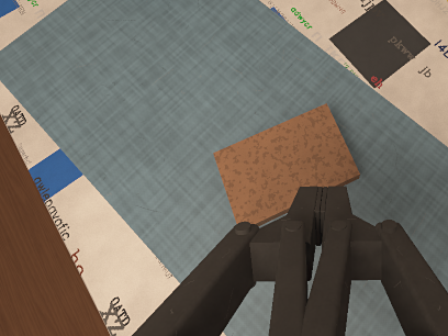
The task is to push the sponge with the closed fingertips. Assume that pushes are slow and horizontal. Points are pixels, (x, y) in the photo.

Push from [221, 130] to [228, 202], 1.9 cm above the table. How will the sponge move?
It slides, and turns counterclockwise by about 40° (seen from above).
